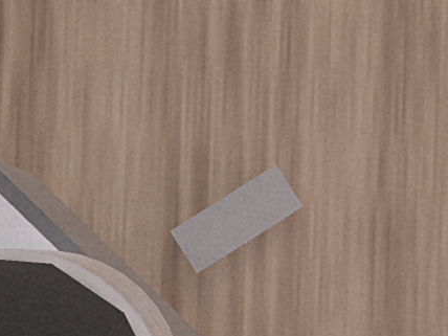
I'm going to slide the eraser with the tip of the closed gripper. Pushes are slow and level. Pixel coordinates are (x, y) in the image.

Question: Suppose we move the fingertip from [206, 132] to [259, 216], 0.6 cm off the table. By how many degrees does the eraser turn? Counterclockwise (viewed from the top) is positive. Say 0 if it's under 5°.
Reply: -39
